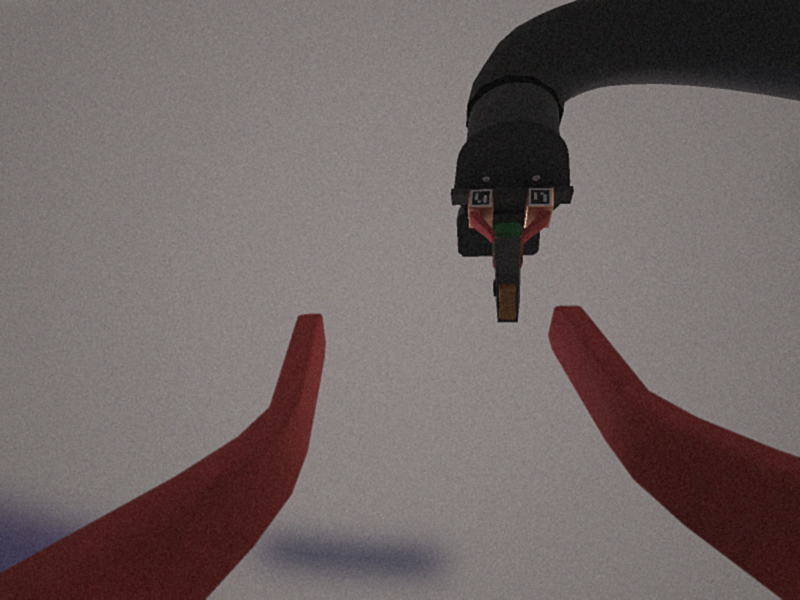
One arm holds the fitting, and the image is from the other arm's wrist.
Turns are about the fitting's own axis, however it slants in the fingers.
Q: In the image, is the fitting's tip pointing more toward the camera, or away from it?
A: Toward
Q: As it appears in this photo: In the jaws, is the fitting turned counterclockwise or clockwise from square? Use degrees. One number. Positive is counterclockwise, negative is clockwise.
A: 3
